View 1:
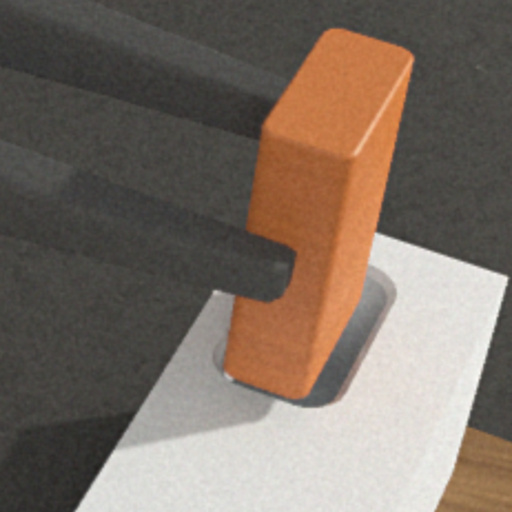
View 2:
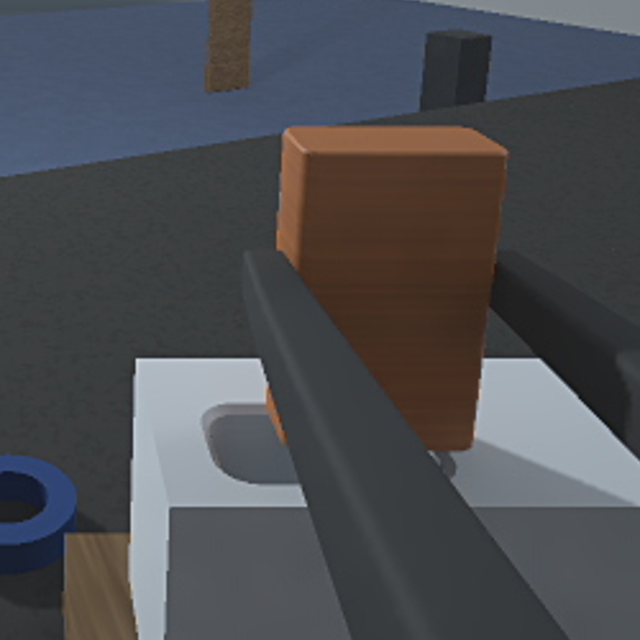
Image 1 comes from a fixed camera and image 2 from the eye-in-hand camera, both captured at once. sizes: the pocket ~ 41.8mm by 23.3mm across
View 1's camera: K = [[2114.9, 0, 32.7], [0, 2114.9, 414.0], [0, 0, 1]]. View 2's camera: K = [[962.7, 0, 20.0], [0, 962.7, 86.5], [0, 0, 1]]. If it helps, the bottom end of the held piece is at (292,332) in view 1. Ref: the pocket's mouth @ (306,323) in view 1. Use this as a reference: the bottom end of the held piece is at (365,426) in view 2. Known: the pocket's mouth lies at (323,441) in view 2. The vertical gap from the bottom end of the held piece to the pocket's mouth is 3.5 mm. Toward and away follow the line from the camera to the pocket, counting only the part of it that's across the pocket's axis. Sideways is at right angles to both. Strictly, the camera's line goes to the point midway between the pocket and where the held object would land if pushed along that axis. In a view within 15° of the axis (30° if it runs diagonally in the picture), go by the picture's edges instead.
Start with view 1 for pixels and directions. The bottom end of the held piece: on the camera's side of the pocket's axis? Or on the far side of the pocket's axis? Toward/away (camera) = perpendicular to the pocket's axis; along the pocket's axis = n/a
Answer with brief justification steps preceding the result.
View 1: tip at (292,332), pocket at (306,323)
View 2: tip at (365,426), pocket at (323,441)
Let g be the gap along the axis, d the offset away from view 1's camera, and s the offset to the right in view 1
s ≈ -2.2 mm
In view 1 it looks -2.2 mm out along the axis: 0.75 g + 0.67 d = -2.2
In view 2 it looks 4.0 mm out along the axis: 0.85 g - 0.28 d + 0.45 s = 4.0
Solving: g = 3.5 mm, d = -7.2 mm
Answer: Camera's side
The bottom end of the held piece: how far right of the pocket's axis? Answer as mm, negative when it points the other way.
-2.2
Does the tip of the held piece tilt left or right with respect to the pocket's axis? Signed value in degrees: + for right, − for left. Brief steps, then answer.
Tip at (292,332)
50 mm back along its center line: (333,122)
If it were straight, that would be at (333,122)
The difference has a component of 0.0 px right
At about 5.79 px/mm, that's 0.0 / 5.79 = 0.0 mm
Its upper end leans asin(0.0 / 50) = 0° that way
Answer: 0
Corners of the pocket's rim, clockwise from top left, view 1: (287,242), (397,279), (327,410), (211,369)
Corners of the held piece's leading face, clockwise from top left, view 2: (265,403), (437,403), (474,451), (286,451)
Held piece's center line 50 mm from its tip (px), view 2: (388,177)
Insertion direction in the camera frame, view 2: [0.00, 0.97, 0.23]
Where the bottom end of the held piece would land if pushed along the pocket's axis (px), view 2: (363,443)
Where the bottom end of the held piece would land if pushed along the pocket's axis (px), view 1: (290,345)
